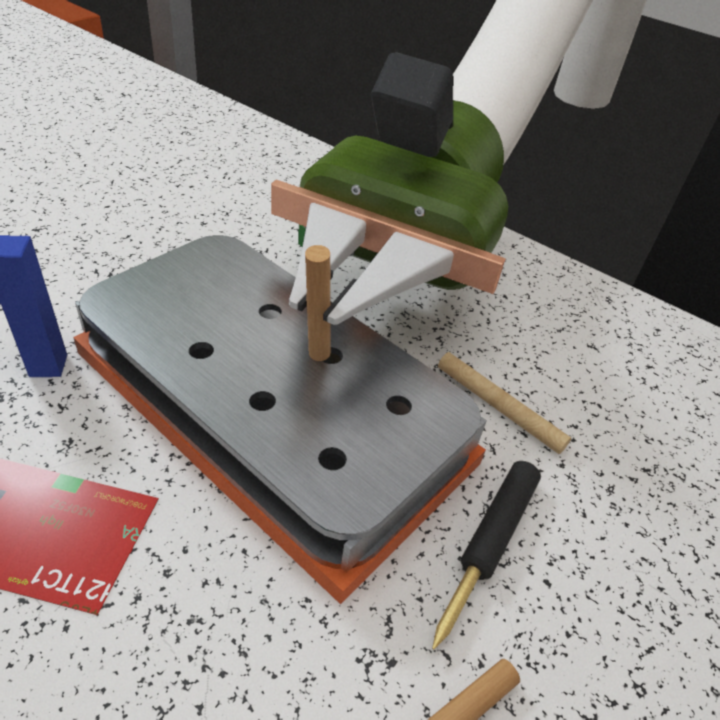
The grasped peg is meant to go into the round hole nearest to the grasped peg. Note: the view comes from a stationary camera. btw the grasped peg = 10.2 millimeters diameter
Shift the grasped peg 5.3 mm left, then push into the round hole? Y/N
No. That move goes the wrong way. Swing the grasped peg's tail end 3.3 degrees right and 6.8 degrees away from the camera, pivoting on its leading end. Move the grasped peg 5.3 mm right. Then slide it straight in.

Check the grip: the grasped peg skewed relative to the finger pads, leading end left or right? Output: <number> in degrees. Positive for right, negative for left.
0.2

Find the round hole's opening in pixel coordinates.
(330, 355)

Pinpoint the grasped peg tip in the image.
(319, 352)

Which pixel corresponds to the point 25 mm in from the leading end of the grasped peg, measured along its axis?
(318, 316)

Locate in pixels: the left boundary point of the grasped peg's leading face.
(308, 352)

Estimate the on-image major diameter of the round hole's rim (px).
25

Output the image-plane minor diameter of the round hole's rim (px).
17

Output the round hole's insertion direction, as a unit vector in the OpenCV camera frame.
[-0.10, 0.71, 0.70]

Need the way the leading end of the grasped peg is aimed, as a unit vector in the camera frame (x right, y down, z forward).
[-0.04, 0.63, 0.78]

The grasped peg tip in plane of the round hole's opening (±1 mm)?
Yes

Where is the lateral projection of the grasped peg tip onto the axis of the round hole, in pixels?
(330, 354)

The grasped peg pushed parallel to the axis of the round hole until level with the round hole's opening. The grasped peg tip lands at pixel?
(319, 353)
